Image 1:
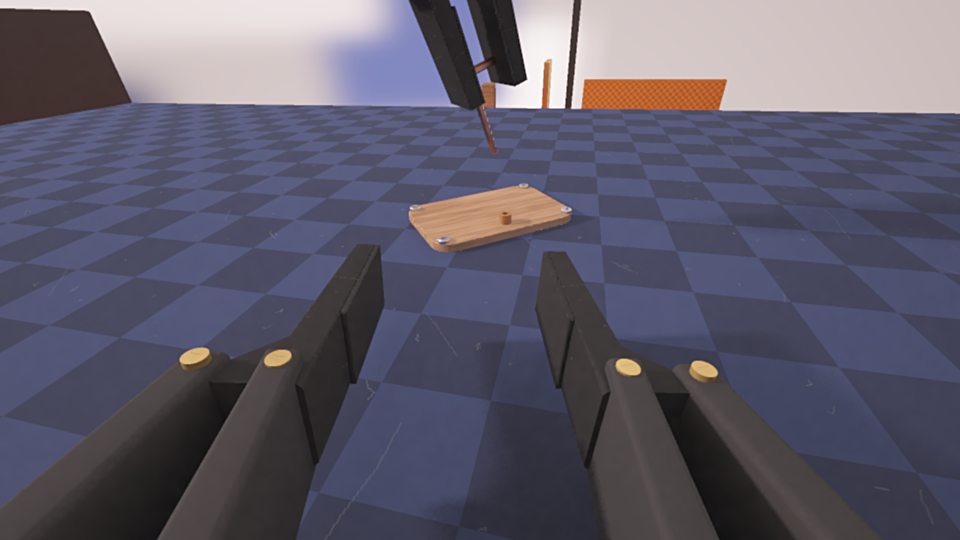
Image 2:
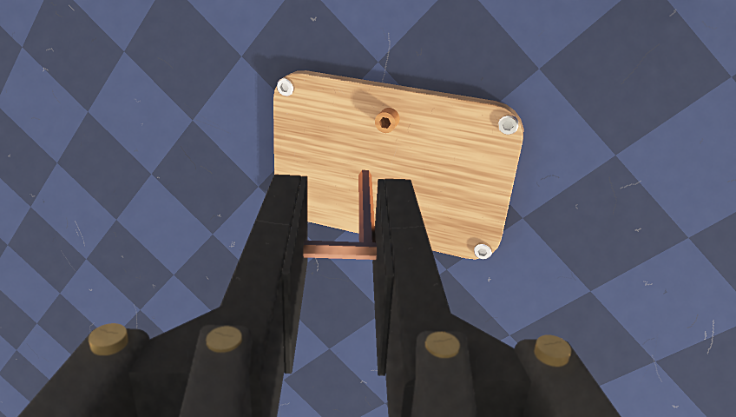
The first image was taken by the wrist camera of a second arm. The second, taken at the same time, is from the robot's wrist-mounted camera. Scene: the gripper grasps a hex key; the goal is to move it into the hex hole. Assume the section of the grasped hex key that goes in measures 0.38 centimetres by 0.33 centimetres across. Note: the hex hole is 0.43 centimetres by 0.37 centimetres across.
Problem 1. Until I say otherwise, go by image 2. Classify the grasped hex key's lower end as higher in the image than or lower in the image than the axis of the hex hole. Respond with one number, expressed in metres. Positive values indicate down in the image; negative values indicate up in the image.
0.0043
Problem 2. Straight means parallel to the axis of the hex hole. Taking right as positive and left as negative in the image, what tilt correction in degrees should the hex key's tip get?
19°
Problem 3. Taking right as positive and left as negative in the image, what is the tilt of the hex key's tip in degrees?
-19°
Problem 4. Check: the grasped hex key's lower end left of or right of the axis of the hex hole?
Right
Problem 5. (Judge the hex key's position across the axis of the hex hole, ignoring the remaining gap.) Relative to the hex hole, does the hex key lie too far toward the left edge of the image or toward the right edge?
It lies too far toward the right edge.
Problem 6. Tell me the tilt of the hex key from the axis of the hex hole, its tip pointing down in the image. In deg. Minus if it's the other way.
-1
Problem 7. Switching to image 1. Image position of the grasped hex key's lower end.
(494, 152)
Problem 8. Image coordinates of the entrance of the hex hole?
(505, 213)
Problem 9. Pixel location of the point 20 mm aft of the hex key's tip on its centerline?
(482, 115)
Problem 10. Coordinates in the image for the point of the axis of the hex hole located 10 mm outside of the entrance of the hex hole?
(505, 196)
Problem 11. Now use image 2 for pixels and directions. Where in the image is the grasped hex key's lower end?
(365, 174)
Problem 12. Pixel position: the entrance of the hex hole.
(384, 122)
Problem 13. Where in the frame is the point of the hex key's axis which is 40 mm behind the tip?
(367, 250)
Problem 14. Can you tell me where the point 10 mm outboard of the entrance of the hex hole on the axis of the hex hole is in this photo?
(376, 132)
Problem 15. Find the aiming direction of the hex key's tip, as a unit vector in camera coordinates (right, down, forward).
[-0.02, -0.47, 0.88]
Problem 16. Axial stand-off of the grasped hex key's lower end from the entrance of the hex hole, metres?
0.0340 m
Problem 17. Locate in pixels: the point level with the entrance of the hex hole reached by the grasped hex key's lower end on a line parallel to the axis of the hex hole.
(397, 136)
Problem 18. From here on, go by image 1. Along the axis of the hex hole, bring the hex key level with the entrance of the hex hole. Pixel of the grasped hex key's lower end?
(494, 212)
